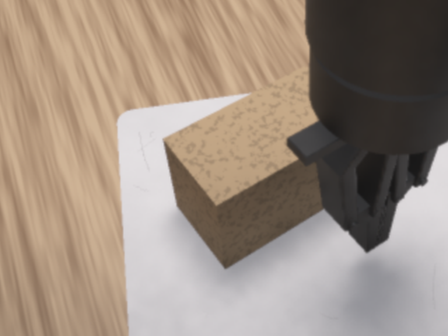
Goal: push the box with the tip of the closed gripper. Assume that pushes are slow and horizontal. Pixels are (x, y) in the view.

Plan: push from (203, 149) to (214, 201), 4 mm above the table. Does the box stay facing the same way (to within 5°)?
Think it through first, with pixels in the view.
In the view, it goes mostly down.
The center of mass is at (266, 165). Projected to the push's height, it's at (267, 193).
The push's line passes left of the center of mass.
Pushing down, left of the center of mass, turns it counterclockwise.
Answer: No.
